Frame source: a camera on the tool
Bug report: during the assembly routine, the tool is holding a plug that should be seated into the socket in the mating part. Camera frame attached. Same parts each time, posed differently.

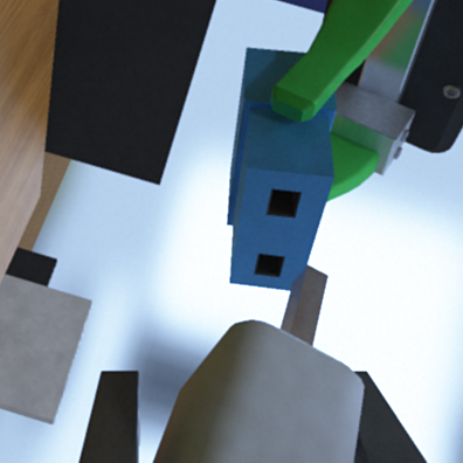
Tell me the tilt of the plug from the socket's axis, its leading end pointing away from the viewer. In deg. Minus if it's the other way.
6
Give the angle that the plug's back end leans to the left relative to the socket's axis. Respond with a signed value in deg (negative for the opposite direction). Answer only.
13
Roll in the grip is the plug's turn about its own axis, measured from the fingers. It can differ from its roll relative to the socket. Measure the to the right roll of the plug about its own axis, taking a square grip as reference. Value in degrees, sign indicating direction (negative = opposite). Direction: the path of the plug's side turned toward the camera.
17
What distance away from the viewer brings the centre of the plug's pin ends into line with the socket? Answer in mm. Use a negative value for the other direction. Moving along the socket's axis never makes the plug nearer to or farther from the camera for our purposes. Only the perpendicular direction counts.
3.0
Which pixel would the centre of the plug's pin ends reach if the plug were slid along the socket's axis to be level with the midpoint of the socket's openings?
(283, 228)

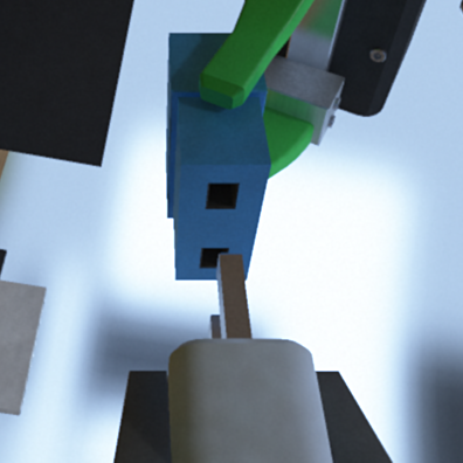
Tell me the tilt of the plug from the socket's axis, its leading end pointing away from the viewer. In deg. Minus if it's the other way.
0
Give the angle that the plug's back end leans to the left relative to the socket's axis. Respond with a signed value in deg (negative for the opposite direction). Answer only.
0
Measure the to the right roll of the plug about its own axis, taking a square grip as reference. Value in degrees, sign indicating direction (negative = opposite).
0
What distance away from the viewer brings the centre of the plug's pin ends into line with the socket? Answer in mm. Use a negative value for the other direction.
0.0
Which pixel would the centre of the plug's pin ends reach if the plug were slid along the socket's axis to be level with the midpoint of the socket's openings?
(217, 229)

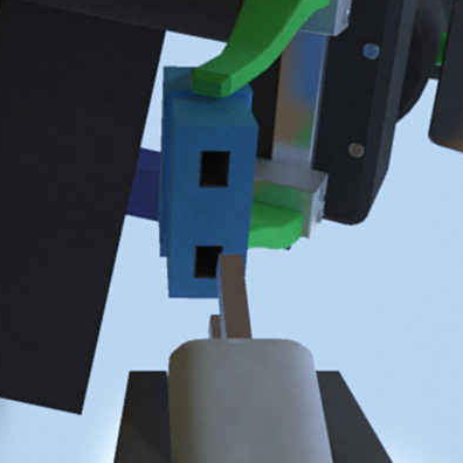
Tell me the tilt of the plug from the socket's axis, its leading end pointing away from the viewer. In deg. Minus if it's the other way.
-24
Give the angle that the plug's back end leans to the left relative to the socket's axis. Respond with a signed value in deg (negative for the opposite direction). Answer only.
5
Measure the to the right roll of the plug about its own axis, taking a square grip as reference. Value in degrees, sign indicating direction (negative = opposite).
0
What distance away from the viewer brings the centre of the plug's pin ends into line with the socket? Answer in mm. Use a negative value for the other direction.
-7.2
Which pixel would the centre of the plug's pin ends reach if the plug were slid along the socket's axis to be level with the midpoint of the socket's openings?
(214, 246)

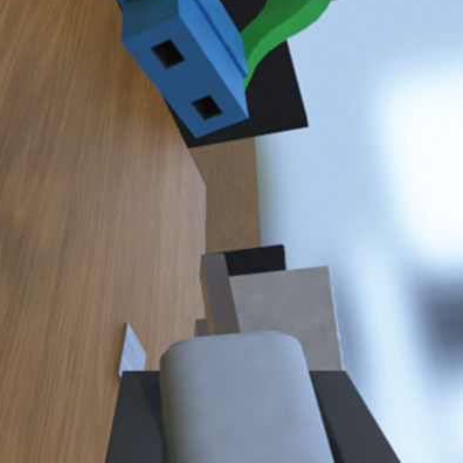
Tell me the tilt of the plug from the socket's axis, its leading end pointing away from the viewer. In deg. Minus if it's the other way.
2
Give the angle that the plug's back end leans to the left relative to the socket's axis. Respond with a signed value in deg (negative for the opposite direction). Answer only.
-5
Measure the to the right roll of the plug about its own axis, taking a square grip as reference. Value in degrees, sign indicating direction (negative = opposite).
0
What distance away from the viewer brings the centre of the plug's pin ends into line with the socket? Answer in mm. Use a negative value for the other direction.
2.4
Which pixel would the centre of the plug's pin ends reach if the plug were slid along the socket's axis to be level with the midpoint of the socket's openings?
(191, 75)

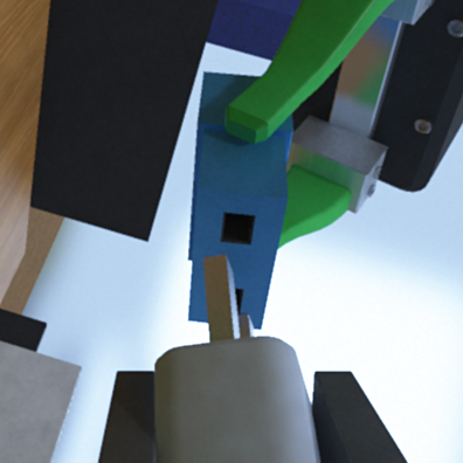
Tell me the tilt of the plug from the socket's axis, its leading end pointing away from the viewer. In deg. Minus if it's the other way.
-8
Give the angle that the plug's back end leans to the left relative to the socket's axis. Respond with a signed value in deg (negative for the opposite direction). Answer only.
-7
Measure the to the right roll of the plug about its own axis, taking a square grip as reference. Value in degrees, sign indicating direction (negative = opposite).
-16
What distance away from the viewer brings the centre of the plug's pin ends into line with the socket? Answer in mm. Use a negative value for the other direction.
2.6
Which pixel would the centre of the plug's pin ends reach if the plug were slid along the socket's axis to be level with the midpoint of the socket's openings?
(231, 257)

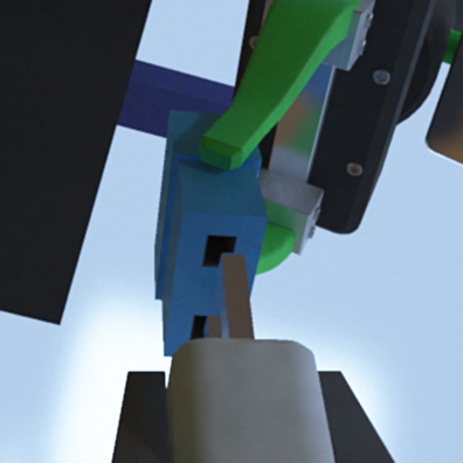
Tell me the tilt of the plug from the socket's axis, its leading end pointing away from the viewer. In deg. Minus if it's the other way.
-15
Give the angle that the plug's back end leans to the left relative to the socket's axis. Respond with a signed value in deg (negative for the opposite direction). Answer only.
3
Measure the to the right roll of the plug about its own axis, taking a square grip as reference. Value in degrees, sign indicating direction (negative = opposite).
3
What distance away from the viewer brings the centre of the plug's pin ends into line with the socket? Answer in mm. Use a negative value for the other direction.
8.2
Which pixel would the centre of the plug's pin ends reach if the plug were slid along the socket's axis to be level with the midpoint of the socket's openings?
(217, 261)
